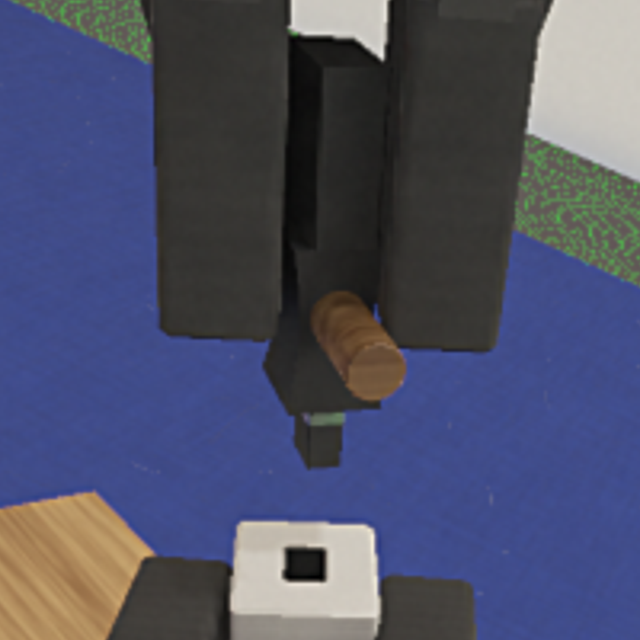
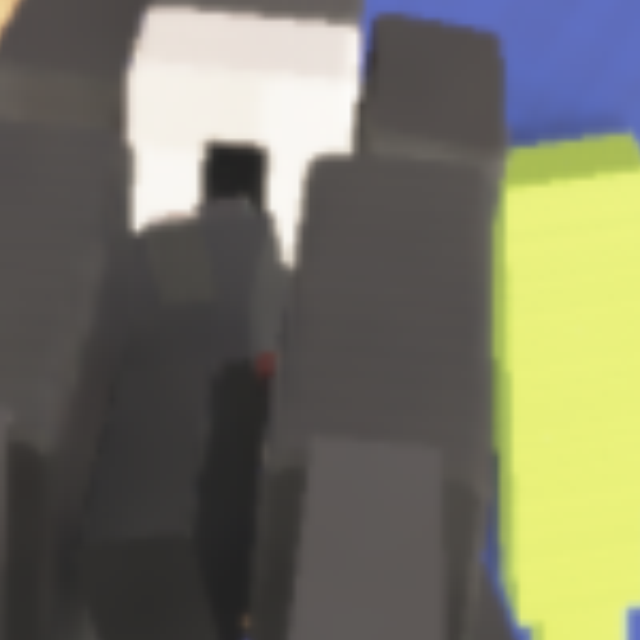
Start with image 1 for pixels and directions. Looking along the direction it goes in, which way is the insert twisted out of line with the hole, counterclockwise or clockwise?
It's twisted 15° counterclockwise out of line.
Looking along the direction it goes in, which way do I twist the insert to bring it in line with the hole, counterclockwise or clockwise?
Twist it 15° clockwise.
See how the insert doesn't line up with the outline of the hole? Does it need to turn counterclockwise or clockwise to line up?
clockwise
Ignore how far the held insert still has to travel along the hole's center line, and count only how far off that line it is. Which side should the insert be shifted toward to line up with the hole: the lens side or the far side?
the lens side
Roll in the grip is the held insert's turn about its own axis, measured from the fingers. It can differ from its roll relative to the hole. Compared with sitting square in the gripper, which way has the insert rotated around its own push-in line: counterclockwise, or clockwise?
It has rotated counterclockwise, by 15 degrees.
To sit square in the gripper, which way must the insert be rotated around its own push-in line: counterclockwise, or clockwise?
It must be rotated clockwise, by 15 degrees.
